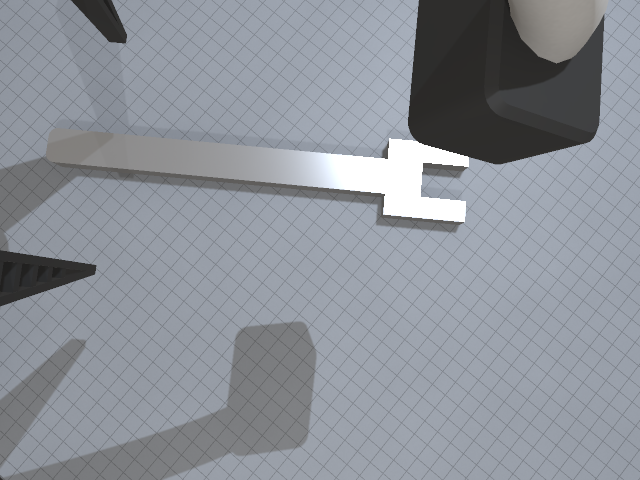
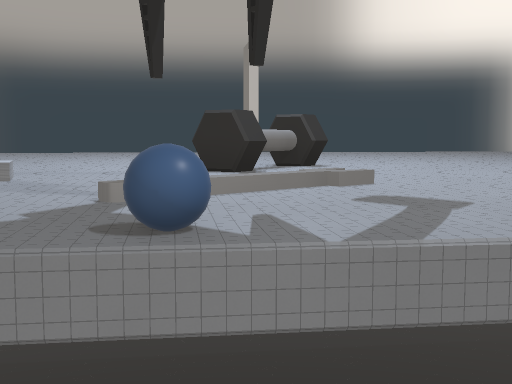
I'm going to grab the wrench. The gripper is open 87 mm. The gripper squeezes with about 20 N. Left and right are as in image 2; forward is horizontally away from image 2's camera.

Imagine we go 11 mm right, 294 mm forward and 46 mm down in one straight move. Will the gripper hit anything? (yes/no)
yes
